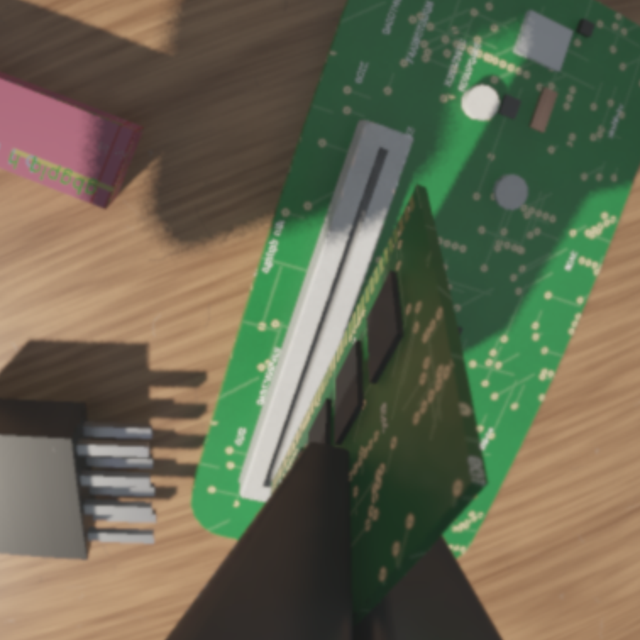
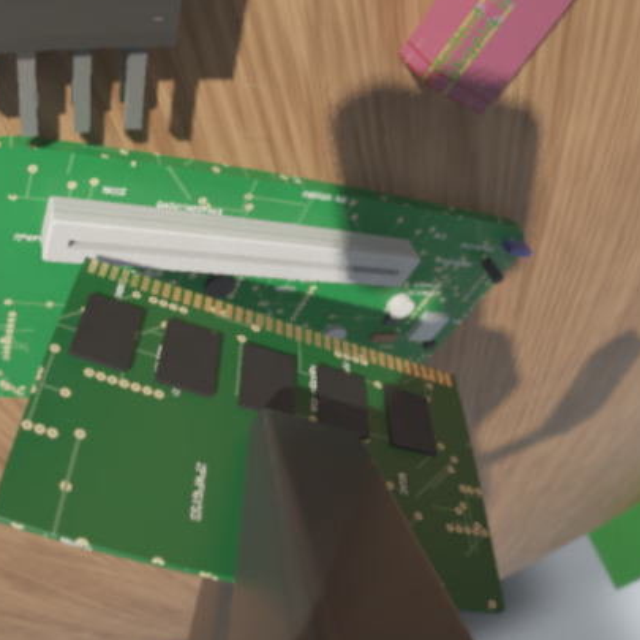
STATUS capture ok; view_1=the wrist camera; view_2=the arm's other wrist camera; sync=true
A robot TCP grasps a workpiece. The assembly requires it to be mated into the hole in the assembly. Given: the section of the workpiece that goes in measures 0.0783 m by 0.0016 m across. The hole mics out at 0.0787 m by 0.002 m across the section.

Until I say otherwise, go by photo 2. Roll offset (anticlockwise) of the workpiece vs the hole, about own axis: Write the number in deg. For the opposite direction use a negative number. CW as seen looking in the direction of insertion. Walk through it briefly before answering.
Across its leading end, its midline runs from [93, 261] to [446, 374]
Matched to the hole, that would run from [94, 258] to [444, 376]
So it's rolled about 1° anticlockwise
Answer: 1
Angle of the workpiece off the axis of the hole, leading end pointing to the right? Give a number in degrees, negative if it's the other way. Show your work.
Leading end at [283, 323]
10 mm back along its center line: [282, 362]
If it were straight, that would be at [300, 366]
The difference has a component of 15.0 px to the left
At about 5.55 px/mm, that's 15.0 / 5.55 = 2.7 mm
Its tail end leans asin(2.7 / 10) = 16° that way, so its leading end points to the right
Answer: 16
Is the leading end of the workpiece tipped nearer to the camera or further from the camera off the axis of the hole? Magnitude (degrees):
further, 16°
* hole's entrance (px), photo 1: [319, 332]
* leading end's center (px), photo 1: [333, 365]
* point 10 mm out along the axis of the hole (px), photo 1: [327, 350]
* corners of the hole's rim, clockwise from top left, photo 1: [377, 153], [386, 156], [271, 483], [263, 481]
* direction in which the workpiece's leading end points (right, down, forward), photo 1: [0.00, -0.63, 0.77]
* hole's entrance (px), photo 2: [256, 260]
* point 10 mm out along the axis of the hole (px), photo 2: [271, 296]
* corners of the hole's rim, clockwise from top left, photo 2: [76, 240], [397, 269], [393, 275], [74, 248]
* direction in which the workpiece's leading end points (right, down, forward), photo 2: [0.00, -0.63, 0.77]
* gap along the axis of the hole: 17.1 mm
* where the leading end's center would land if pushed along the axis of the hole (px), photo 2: [257, 260]
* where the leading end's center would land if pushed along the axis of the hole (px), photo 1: [319, 331]
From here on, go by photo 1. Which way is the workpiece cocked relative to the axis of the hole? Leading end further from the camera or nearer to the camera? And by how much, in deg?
nearer, 16°
